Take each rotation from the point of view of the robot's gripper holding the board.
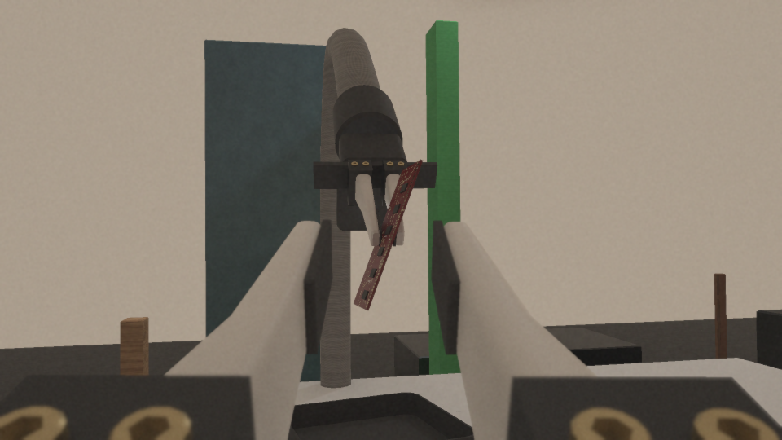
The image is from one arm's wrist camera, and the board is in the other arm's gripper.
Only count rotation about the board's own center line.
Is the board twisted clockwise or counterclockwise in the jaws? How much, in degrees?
counterclockwise, 22 degrees
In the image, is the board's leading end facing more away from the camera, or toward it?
toward
